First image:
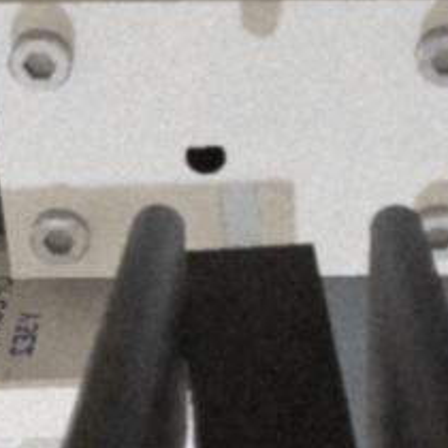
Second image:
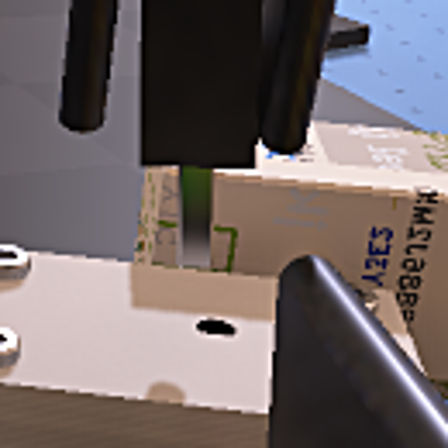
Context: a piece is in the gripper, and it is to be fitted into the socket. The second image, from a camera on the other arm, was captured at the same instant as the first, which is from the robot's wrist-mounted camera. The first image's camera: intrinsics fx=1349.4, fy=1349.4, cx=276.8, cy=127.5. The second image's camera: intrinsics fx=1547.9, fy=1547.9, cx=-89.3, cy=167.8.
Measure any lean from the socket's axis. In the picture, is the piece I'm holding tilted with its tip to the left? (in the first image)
Yes
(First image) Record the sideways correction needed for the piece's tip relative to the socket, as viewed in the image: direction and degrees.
Right, 6.3°
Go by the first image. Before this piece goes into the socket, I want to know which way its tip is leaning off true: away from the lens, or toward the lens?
Toward the lens
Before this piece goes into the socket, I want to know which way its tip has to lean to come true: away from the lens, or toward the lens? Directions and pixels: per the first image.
Away from the lens
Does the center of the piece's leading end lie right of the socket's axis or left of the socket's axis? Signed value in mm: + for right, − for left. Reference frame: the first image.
+3.2
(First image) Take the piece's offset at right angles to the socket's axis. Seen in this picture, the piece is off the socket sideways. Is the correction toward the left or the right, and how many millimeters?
Toward the left, 3.2 mm
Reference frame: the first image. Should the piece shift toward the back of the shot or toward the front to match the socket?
Toward the back
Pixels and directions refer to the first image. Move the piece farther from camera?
Yes
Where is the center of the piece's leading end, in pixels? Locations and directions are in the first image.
(237, 191)
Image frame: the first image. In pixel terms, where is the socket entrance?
(205, 157)
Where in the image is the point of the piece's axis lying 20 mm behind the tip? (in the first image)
(257, 335)
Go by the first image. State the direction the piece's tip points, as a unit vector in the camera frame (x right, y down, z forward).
[-0.11, -0.54, 0.84]
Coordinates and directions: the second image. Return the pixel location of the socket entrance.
(216, 328)
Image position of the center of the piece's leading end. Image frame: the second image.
(194, 263)
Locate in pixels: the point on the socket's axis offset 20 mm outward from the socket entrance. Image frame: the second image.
(244, 149)
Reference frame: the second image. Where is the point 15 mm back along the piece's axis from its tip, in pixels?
(197, 121)
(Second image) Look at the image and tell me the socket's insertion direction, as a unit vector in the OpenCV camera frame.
[-0.06, 0.93, 0.37]
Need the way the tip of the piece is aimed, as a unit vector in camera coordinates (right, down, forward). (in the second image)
[0.03, 0.95, 0.31]
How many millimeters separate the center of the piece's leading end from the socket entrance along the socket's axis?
7.4 mm
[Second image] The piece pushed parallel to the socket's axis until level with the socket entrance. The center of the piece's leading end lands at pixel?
(184, 328)
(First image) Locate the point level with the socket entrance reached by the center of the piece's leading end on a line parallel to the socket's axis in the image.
(239, 150)
